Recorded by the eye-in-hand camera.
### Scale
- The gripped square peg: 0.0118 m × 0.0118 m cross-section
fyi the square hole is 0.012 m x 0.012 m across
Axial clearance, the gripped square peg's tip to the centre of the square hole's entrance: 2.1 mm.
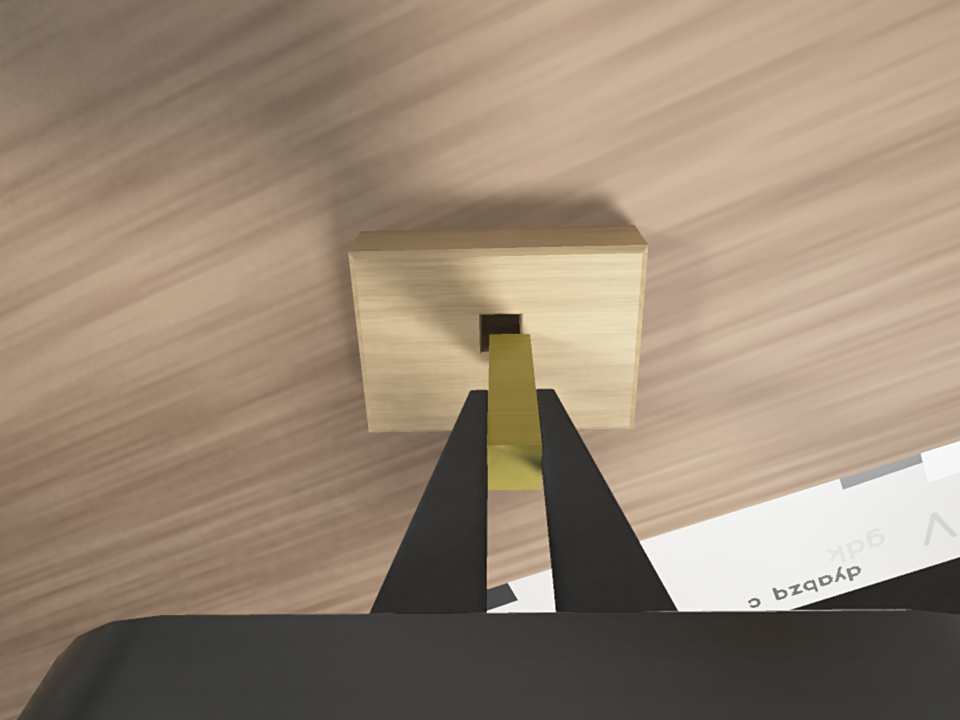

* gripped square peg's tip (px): (510, 352)
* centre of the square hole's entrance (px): (501, 333)
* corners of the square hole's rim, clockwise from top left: (480, 315), (521, 314), (522, 351), (481, 352)
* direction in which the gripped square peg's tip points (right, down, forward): [0.02, -0.44, 0.90]
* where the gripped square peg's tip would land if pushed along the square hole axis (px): (509, 349)
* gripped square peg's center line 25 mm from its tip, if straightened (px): (512, 393)

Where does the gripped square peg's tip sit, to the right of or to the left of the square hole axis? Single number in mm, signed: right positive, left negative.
+2

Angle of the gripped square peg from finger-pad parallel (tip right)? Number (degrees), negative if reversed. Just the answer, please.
0

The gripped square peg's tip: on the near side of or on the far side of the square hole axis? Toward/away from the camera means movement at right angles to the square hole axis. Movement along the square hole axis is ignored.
far side

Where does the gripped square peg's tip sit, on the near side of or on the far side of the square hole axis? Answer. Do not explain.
far side

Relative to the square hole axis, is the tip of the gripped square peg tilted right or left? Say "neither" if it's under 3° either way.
neither
